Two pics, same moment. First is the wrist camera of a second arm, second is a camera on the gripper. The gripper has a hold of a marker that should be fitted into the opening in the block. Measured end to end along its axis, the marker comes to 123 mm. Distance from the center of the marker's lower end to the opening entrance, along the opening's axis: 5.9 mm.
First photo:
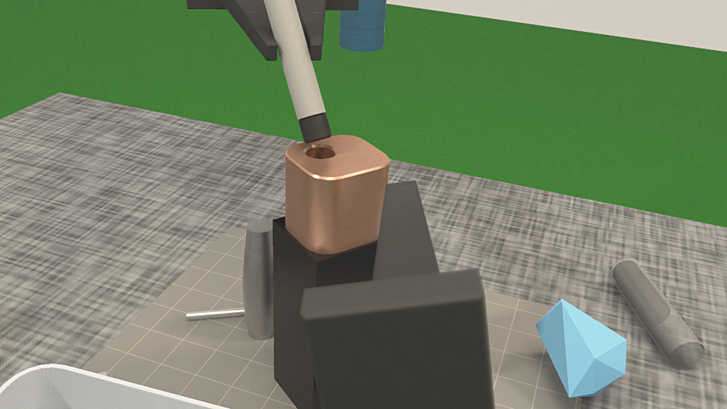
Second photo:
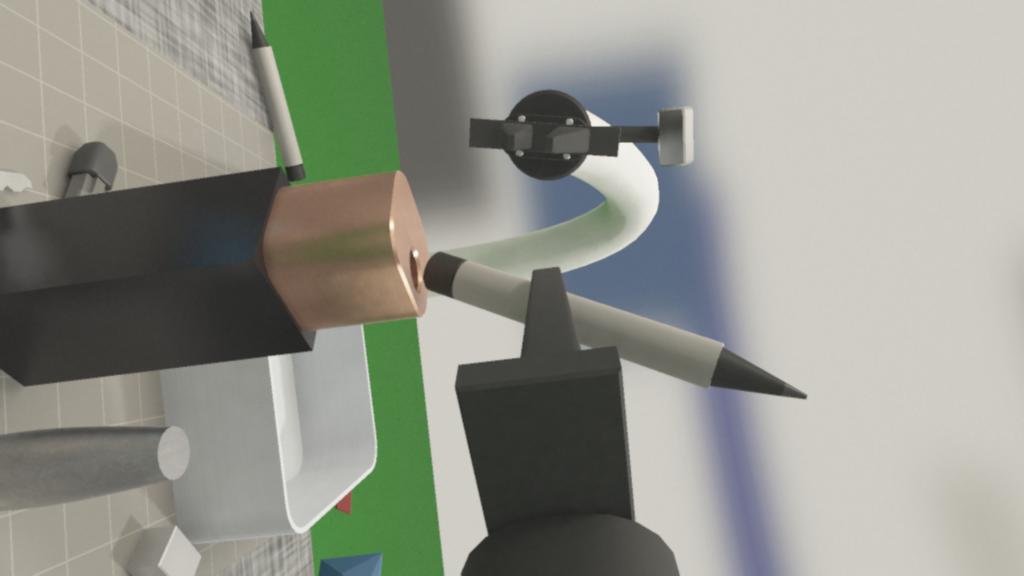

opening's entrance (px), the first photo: (320, 151)
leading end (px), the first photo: (318, 140)
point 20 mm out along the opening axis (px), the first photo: (321, 113)
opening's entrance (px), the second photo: (415, 269)
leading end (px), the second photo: (433, 270)
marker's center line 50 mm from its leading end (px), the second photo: (564, 314)
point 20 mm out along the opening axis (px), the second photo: (472, 262)
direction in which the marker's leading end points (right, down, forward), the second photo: [-0.88, -0.29, 0.37]
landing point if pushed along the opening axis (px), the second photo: (416, 272)
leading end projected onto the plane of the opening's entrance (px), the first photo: (318, 151)
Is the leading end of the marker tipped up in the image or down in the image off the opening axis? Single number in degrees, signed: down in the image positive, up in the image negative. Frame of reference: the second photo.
-23.0
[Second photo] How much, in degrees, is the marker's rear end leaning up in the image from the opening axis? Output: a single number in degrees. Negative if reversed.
-23.0
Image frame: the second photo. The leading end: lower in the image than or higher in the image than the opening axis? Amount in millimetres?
lower, 1 mm
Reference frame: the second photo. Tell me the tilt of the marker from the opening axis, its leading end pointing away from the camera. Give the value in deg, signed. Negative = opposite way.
20.2
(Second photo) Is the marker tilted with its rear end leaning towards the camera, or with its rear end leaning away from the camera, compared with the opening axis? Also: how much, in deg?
towards, 20.2 degrees
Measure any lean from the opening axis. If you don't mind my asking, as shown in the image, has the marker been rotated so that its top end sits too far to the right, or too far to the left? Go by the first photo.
Its top end sits 17.4° too far to the left.
